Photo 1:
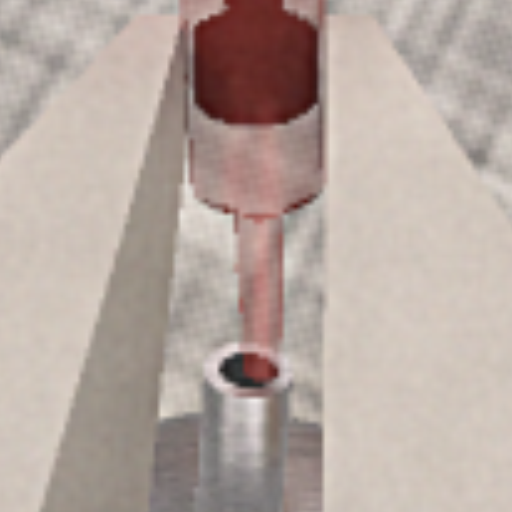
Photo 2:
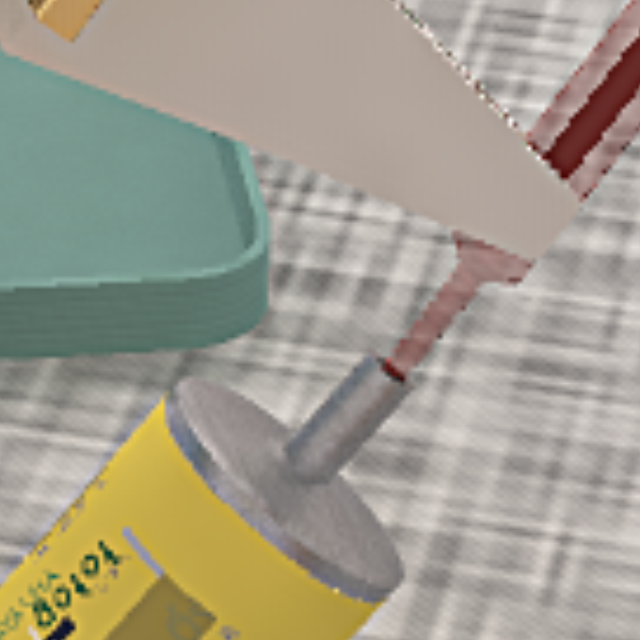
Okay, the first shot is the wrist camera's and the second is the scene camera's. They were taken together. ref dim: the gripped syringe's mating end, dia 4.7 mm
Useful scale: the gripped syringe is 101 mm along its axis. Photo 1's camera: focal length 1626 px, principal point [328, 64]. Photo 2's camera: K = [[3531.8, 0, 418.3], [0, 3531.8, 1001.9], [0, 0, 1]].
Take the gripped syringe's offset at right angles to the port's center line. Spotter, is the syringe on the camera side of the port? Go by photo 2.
Yes

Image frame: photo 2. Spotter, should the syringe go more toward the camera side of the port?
No

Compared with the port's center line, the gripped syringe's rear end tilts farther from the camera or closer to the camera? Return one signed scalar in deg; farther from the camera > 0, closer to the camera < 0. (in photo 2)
2.8

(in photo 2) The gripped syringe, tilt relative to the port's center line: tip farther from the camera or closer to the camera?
Closer

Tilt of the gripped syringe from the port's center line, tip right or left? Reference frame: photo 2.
Right

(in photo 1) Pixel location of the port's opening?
[248, 369]

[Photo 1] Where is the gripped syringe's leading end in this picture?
[262, 368]

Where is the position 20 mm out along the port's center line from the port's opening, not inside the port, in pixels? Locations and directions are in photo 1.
[259, 196]

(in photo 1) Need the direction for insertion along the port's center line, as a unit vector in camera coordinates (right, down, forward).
[-0.07, 0.89, 0.45]

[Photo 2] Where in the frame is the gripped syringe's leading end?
[394, 372]

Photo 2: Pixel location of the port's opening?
[391, 370]

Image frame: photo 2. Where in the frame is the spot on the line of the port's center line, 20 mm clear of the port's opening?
[479, 272]

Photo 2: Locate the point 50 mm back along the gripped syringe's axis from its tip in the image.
[603, 106]

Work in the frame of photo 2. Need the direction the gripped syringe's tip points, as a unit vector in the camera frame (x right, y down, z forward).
[-0.62, 0.73, 0.30]

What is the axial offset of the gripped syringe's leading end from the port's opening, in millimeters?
0.3 mm

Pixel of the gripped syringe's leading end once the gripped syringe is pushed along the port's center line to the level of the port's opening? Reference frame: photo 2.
[392, 374]

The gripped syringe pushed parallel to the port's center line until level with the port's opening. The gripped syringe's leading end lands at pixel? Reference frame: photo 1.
[262, 371]
